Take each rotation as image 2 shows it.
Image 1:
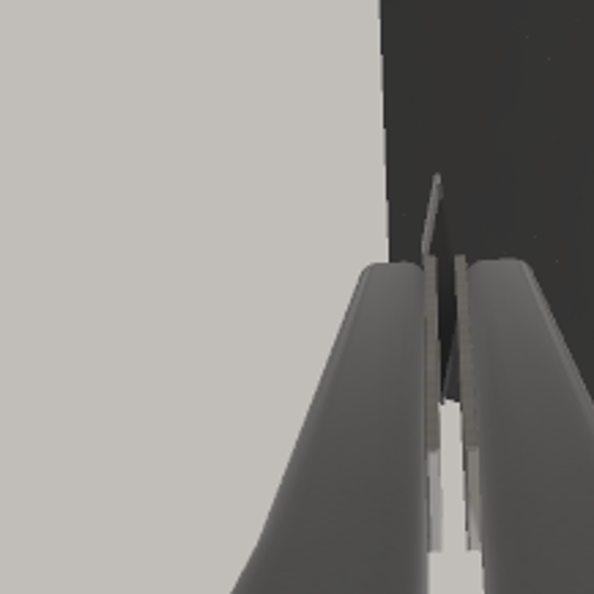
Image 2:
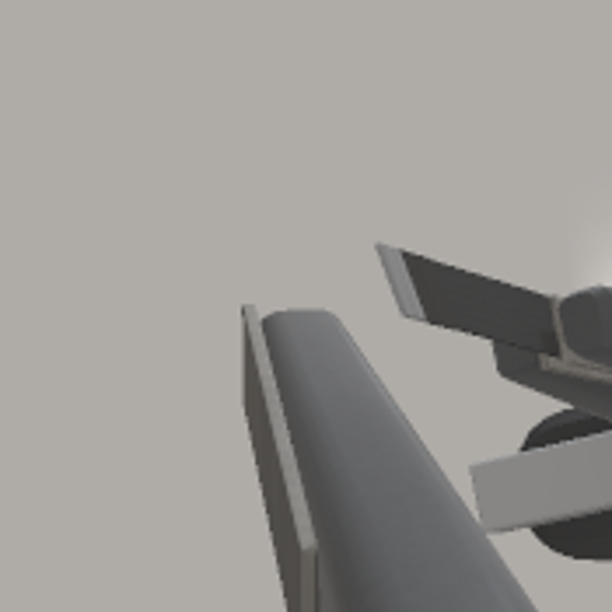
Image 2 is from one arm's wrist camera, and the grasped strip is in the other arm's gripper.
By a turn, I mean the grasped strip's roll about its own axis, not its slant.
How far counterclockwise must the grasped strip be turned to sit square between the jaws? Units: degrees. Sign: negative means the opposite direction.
-12
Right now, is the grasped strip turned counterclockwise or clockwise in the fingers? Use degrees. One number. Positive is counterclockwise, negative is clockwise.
12
